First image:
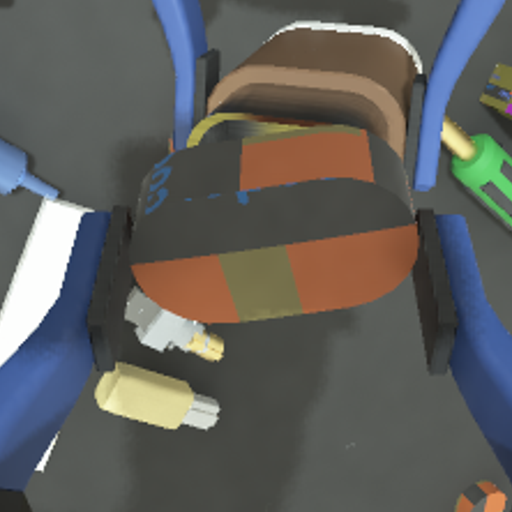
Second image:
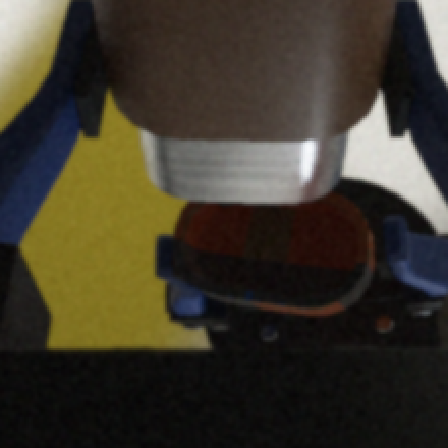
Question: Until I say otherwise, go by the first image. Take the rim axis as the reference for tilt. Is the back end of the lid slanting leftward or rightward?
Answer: It slants rightward.

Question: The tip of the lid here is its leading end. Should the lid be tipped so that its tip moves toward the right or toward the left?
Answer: Its tip should move toward the right.

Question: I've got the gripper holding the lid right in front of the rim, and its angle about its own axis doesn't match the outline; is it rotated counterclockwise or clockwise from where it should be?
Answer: It's rotated 12° counterclockwise from where it should be.

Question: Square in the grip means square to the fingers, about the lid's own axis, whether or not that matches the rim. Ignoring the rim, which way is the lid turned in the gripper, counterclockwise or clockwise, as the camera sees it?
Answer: It's turned counterclockwise in the gripper.

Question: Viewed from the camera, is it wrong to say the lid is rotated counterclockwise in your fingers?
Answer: No

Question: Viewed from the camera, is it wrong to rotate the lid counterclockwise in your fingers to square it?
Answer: Yes

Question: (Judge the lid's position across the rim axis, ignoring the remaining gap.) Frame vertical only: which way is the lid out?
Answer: Toward the top

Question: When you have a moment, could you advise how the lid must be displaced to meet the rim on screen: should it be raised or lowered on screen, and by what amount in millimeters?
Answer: Lowered, 4.6 mm

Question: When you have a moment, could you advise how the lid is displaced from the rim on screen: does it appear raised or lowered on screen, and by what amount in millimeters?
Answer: Raised, 4.6 mm

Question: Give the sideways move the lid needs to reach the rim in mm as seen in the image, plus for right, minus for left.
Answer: -5.0 mm

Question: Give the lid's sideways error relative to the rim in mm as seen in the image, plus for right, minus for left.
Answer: +5.0 mm

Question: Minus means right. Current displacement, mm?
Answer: -5.0 mm

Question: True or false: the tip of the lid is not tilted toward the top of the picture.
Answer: False

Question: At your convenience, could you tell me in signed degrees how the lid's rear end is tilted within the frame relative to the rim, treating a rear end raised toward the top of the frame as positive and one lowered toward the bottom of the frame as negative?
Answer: -17°

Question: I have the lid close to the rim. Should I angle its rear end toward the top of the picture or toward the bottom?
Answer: Top
